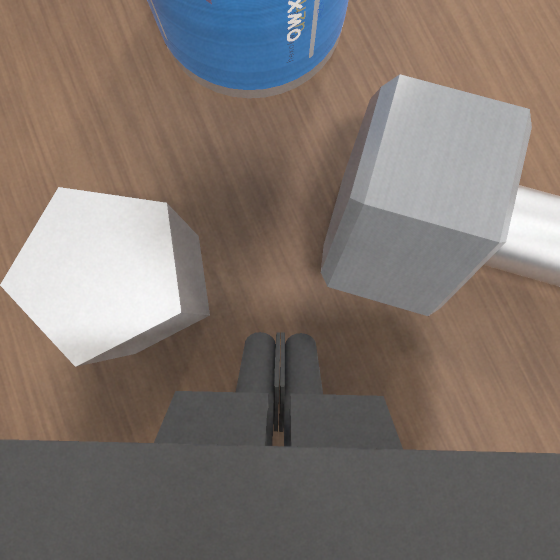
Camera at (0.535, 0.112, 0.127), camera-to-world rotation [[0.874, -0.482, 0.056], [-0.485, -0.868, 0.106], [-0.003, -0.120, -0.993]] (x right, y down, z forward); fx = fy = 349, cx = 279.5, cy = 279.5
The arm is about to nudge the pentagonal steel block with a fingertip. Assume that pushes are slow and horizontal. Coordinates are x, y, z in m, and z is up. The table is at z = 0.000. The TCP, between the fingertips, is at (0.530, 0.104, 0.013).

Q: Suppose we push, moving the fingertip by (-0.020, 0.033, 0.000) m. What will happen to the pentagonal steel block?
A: It slides along with almost no turn.

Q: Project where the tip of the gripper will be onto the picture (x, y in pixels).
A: (178, 291)
